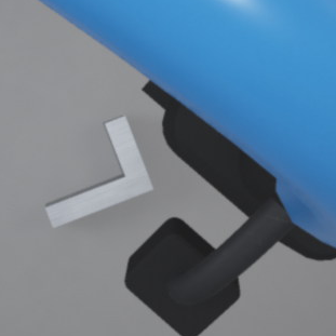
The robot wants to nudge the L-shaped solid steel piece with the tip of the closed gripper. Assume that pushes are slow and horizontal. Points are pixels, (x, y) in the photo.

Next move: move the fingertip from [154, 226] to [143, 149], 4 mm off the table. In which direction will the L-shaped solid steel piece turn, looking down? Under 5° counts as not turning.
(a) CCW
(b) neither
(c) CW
a

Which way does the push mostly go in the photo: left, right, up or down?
up
